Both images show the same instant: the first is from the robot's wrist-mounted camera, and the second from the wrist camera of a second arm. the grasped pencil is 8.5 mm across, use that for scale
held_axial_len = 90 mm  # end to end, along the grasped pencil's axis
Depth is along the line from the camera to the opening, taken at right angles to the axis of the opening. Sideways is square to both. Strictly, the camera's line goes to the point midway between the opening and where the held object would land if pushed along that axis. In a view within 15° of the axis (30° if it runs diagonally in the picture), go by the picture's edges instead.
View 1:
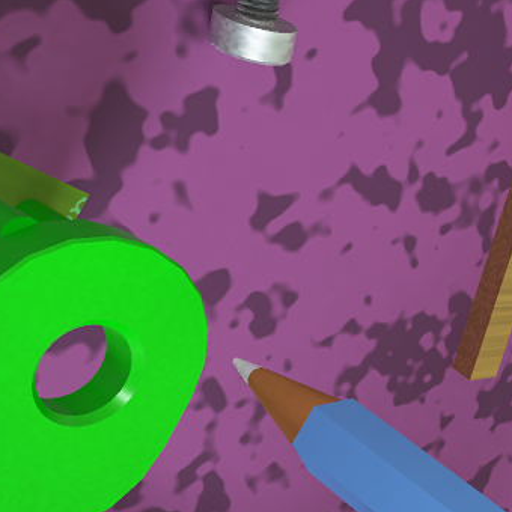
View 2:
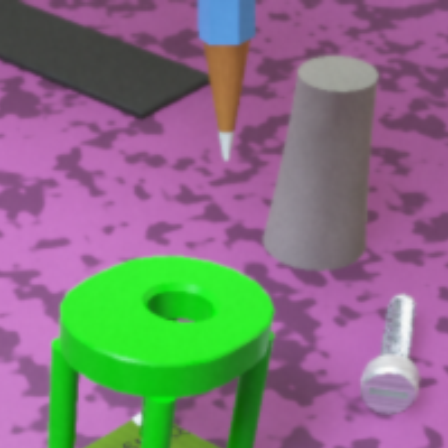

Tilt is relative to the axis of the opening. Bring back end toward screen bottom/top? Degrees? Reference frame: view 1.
Toward screen top, 5°
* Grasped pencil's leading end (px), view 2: (226, 159)
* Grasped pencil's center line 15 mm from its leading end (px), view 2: (226, 60)
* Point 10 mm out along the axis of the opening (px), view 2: (188, 245)
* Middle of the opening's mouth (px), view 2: (181, 302)
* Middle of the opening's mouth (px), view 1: (90, 373)
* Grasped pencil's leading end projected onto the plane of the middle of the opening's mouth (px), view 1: (121, 291)
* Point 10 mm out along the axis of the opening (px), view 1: (142, 408)
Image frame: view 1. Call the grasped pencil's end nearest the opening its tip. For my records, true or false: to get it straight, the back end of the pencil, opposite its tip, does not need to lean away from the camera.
False
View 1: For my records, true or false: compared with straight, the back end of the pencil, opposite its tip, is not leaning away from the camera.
True
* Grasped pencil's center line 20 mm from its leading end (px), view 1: (340, 442)
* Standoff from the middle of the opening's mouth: 21 mm
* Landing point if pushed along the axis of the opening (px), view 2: (210, 278)
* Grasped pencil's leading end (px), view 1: (236, 361)
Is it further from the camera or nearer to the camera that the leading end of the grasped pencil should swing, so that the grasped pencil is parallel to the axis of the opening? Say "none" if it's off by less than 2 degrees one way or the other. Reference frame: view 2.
none
